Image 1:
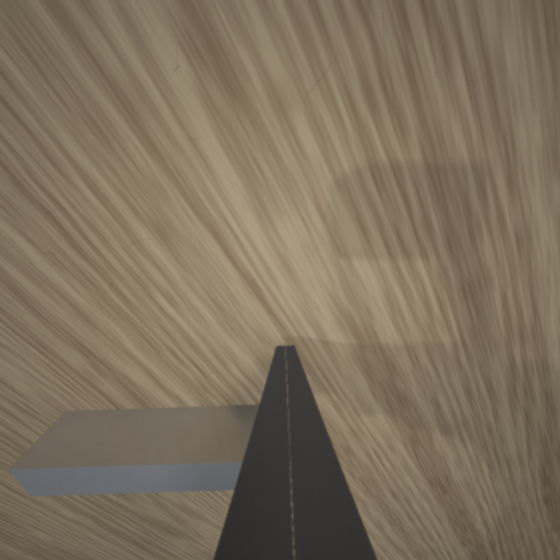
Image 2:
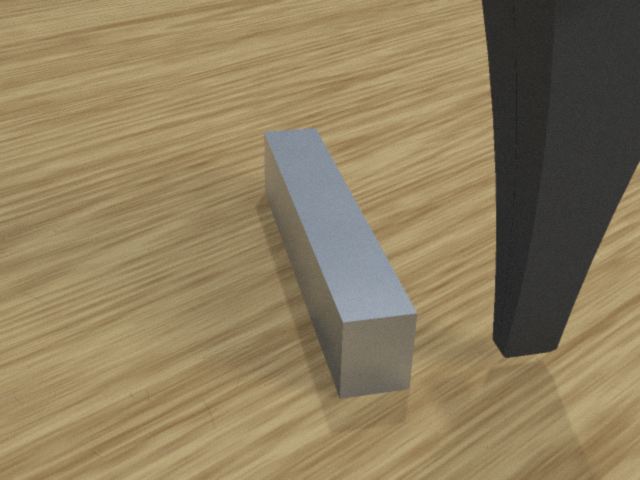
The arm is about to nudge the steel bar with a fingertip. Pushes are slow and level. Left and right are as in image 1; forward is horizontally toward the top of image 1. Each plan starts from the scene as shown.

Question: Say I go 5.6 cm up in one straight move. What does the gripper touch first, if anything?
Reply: Nothing

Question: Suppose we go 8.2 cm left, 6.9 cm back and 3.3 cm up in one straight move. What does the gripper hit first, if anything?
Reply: The steel bar

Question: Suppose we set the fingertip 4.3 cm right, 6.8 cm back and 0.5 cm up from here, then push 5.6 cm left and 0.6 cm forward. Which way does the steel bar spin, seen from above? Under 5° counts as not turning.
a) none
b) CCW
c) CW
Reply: a
